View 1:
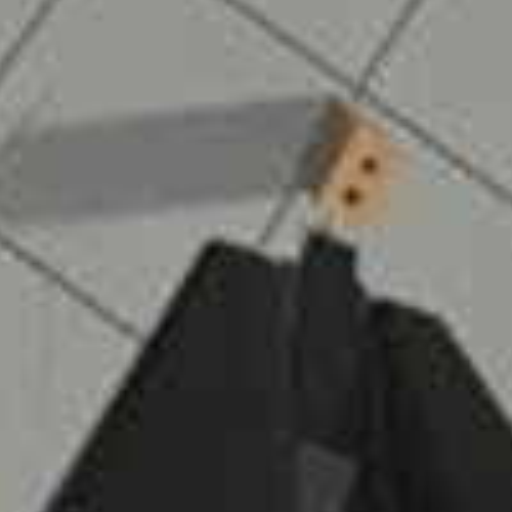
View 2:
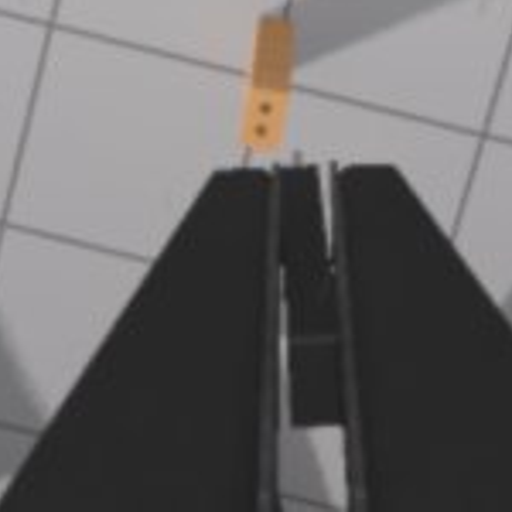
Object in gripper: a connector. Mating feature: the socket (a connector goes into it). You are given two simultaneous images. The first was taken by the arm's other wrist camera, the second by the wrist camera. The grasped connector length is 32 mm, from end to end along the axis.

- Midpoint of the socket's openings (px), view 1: (360, 181)
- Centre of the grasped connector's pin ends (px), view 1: (318, 243)
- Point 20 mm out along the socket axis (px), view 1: (402, 251)
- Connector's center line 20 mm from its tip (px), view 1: (315, 386)
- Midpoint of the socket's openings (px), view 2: (264, 120)
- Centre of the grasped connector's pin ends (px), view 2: (297, 168)
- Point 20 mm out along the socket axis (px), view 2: (250, 251)
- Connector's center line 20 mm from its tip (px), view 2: (307, 286)
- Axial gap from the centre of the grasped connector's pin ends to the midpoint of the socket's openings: 12 mm
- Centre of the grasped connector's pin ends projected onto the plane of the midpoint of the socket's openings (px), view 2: (300, 95)
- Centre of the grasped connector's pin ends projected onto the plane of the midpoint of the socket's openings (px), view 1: (301, 201)
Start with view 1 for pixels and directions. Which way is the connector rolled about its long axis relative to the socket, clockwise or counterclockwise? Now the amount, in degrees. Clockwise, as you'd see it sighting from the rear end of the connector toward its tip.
12 degrees counterclockwise
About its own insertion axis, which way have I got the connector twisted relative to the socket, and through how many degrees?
Counterclockwise, through 12 degrees.
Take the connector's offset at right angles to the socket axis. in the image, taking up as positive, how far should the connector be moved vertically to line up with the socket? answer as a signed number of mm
+1 mm
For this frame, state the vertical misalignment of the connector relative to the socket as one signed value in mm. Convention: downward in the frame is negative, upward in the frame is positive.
-1 mm
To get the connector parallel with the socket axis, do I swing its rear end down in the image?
No
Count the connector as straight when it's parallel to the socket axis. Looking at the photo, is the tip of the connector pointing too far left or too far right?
It's pointing too far right.
